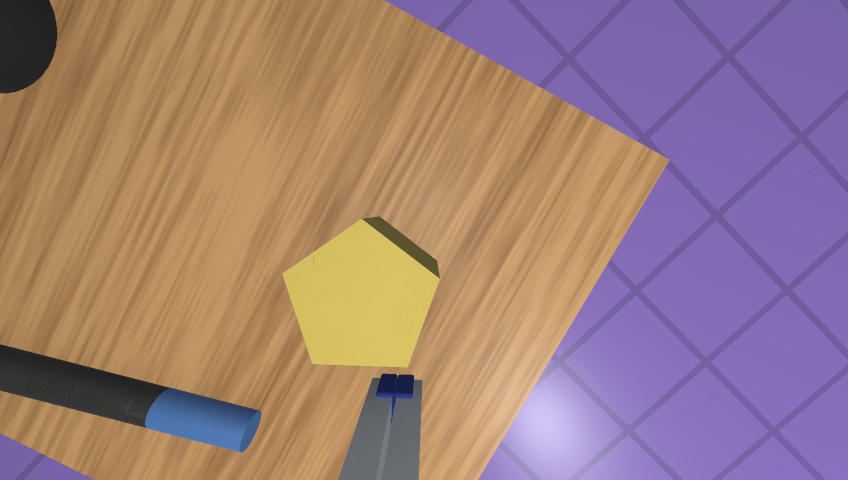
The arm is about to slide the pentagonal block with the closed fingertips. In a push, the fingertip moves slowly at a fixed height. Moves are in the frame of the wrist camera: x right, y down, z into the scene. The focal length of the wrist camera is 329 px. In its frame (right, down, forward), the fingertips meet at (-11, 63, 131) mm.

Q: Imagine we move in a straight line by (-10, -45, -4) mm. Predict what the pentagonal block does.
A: It slides along with almost no turn.
